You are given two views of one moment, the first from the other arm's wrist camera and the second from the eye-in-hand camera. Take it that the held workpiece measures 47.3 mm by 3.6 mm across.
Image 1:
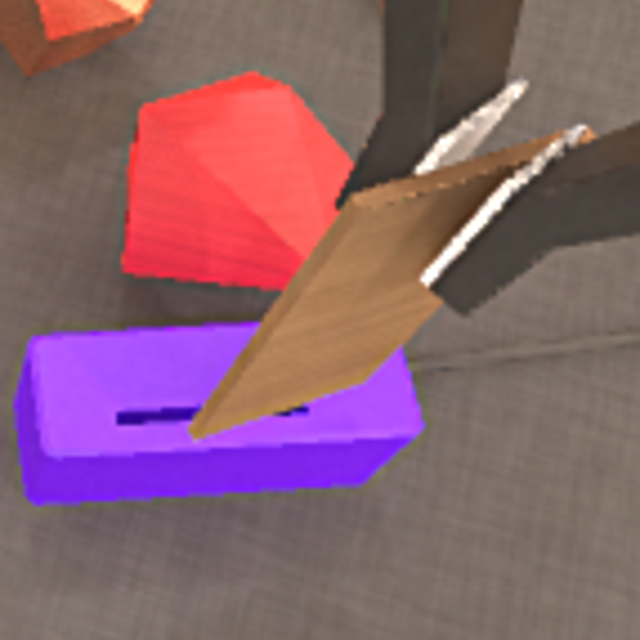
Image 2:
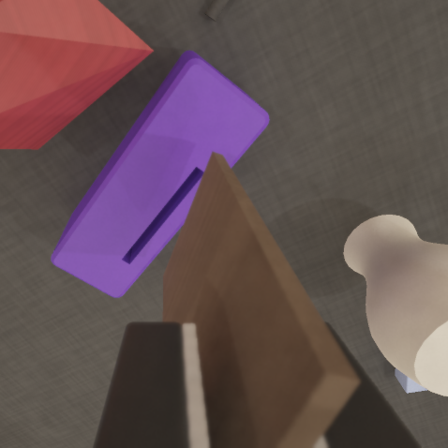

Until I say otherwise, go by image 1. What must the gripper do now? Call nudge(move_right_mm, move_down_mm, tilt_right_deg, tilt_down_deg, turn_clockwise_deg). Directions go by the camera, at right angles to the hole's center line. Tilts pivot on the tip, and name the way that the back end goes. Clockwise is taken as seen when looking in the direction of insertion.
nudge(-11.6, -3.8, -4, 3, 17)
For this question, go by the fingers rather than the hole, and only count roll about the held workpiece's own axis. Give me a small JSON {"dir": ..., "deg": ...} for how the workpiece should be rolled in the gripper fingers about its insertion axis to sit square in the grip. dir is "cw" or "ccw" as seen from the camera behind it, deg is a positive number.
{"dir": "ccw", "deg": 19}
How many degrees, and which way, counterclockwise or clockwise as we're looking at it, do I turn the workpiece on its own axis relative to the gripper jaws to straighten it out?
19 degrees counterclockwise
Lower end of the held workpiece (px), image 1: (277, 406)
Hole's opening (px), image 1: (212, 412)
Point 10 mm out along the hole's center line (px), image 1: (223, 396)
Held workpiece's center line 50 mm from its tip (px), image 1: (371, 293)
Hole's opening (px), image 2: (160, 218)
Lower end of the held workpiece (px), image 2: (191, 218)
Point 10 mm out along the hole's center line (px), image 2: (160, 232)
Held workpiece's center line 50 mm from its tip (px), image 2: (206, 312)
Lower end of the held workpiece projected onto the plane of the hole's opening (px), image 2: (189, 202)
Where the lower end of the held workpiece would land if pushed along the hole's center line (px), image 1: (261, 426)
